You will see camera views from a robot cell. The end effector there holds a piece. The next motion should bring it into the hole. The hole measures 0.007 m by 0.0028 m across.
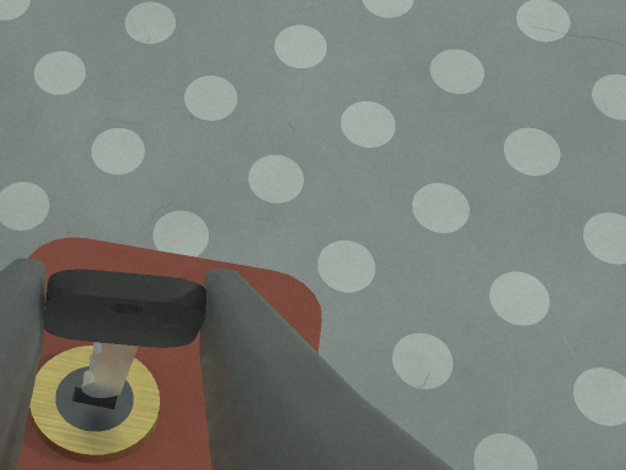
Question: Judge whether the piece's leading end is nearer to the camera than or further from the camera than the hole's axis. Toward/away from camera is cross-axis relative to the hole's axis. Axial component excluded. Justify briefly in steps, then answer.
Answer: Tip at (98, 390), hole at (94, 398)
Gap along the axis ≈ 3.3 mm
Pushed straight in, it lands at (97, 402)
Its miss has a component of 4.2 px nearer to the camera
Scale that way ≈ 5.33 px/mm
Offset = 4.2 / 5.33 = 0.8 mm
Answer: Nearer
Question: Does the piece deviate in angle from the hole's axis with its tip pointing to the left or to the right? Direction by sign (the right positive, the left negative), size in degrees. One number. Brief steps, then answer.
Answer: Tip at (98, 390)
50 mm back along its center line: (129, 290)
If it were straight, that would be at (105, 163)
The difference has a component of 26.7 px to the right
At about 8.18 px/mm, that's 26.7 / 8.18 = 3.3 mm
Its rear end leans asin(3.3 / 50) = 4° that way, so its tip points to the left
Answer: -4
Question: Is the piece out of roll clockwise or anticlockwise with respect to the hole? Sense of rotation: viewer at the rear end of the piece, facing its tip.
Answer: Anticlockwise
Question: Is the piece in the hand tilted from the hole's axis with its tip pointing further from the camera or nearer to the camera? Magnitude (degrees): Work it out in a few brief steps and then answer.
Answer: Tip at (98, 390)
50 mm back along its center line: (129, 290)
If it were straight, that would be at (105, 163)
The difference has a component of 107.7 px nearer to the camera
At about 6.07 px/mm, that's 107.7 / 6.07 = 17.7 mm
Its rear end leans asin(17.7 / 50) = 21° that way, so its tip points further from the camera
Answer: 21° further
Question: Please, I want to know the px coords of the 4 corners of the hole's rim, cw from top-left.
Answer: (75, 387), (117, 395), (114, 409), (71, 401)
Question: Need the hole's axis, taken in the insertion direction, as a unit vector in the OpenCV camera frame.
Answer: [0.00, 0.68, 0.73]
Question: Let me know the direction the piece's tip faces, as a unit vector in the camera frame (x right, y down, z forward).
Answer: [-0.05, 0.38, 0.93]
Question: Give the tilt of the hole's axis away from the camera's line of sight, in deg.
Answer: 34
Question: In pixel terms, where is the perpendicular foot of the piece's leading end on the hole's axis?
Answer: (94, 386)
